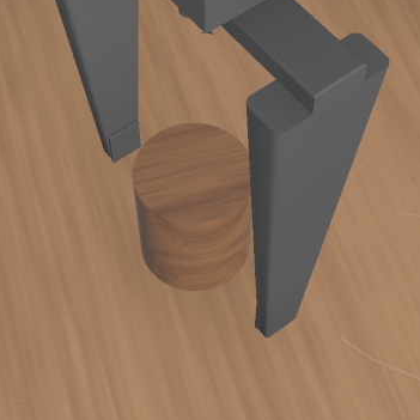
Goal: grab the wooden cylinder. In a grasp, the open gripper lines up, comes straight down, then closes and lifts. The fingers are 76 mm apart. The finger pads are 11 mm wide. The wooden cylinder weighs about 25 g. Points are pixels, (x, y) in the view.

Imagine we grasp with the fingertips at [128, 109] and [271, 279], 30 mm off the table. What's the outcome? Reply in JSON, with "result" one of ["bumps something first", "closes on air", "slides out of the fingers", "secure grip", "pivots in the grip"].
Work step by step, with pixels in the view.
Way in: clear.
The fingers overlap it by 12 mm from their tips.
Width at the pads: 35 mm
Once gripped, the pads press on it head-on.
Weight: about 25 g
Center of mass: [194, 209], 1 mm horizontally from the middle of where it's gripped
The pads can hold that.
Answer: {"result": "secure grip"}
